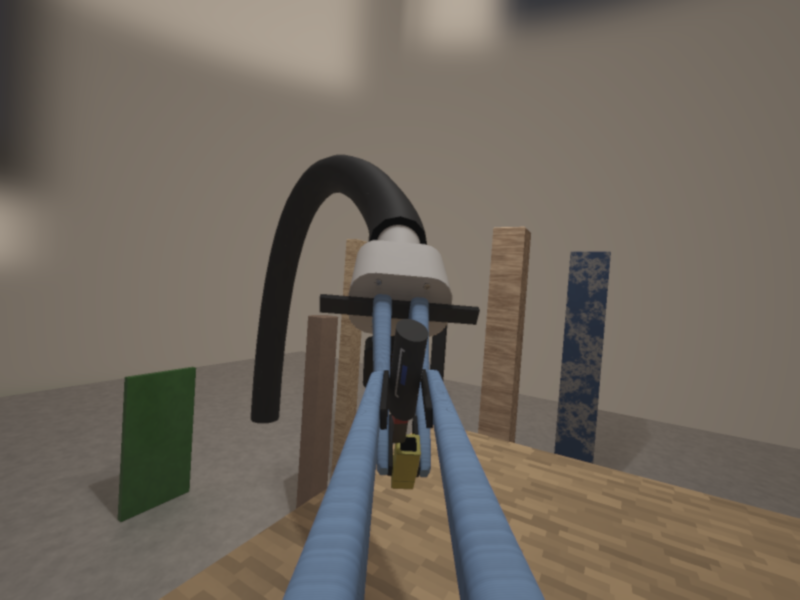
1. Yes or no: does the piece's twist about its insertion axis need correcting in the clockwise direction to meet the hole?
Yes
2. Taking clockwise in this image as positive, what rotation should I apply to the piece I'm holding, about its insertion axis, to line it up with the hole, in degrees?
+11°
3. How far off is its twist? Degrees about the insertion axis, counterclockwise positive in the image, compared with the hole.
+11
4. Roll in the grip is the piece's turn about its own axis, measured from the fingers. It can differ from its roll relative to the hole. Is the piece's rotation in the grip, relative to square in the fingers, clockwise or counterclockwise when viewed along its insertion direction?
Counterclockwise
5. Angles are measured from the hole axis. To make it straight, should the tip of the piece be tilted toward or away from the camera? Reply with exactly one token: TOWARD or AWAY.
AWAY
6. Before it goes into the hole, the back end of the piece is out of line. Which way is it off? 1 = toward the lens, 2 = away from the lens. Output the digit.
2
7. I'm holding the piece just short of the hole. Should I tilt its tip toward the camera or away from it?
Away from the camera.
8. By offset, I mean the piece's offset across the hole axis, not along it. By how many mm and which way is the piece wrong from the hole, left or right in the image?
4.8 mm left
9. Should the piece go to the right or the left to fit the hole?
It should go to the right.
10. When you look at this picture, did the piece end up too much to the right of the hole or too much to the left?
left
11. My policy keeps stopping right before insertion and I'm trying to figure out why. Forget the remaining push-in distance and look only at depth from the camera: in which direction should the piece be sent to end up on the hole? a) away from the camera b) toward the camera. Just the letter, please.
a
